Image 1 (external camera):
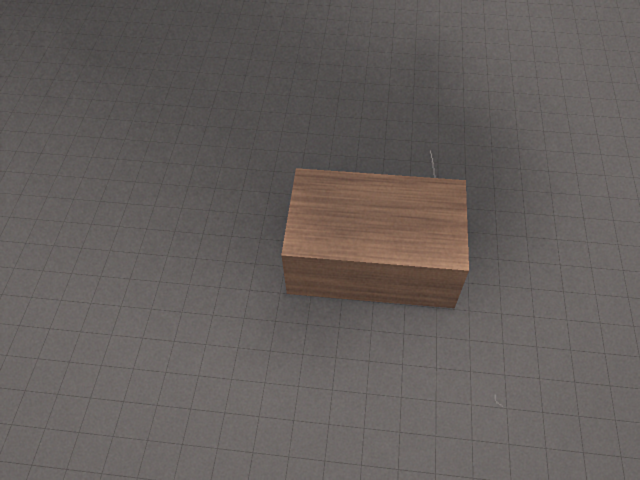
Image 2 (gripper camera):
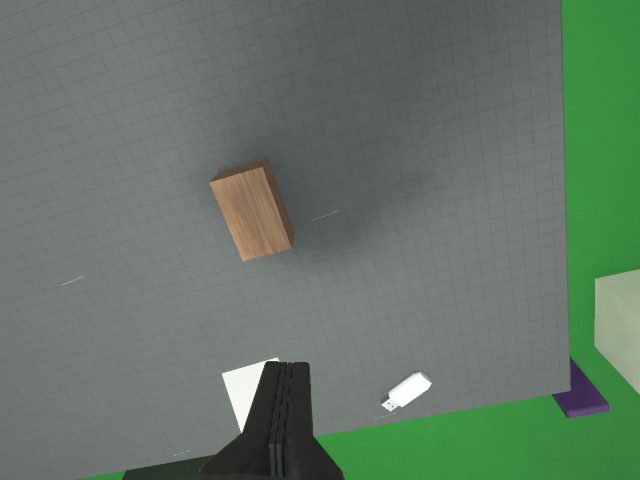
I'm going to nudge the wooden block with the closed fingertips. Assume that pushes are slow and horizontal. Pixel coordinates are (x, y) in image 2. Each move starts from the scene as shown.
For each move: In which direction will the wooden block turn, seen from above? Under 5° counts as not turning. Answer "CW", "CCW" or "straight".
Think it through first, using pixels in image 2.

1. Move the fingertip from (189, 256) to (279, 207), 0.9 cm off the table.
Center of mass: (255, 209)
Looking along the push, its line passes 0.8 cm right of the center of mass.
Pushing on the right turns it counterclockwise.
Answer: CCW

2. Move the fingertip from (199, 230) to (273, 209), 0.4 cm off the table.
Center of mass: (255, 209)
Looking along the push, its line passes 0.6 cm right of the center of mass.
Pushing on the right turns it counterclockwise.
Answer: CCW

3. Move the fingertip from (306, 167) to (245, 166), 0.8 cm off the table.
Center of mass: (255, 209)
Looking along the push, its line passes 2.9 cm right of the center of mass.
Pushing on the right turns it counterclockwise.
Answer: CCW

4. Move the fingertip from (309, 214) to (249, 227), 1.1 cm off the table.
Center of mass: (255, 209)
Looking along the push, its line passes 1.2 cm left of the center of mass.
Pushing on the left turns it clockwise.
Answer: CW

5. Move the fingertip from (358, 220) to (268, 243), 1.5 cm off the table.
Center of mass: (255, 209)
Looking along the push, its line passes 2.6 cm left of the center of mass.
Pushing on the left turns it clockwise.
Answer: CW

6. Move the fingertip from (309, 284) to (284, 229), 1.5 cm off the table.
Center of mass: (255, 209)
Looking along the push, its line passes 1.4 cm right of the center of mass.
Pushing on the right turns it counterclockwise.
Answer: CCW

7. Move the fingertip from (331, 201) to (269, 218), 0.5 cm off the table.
Center of mass: (255, 209)
Looking along the push, its line passes 1.1 cm left of the center of mass.
Pushing on the left turns it clockwise.
Answer: CW

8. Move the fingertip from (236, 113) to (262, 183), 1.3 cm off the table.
Center of mass: (255, 209)
Looking along the push, its line passes 1.1 cm left of the center of mass.
Pushing on the left turns it clockwise.
Answer: CW
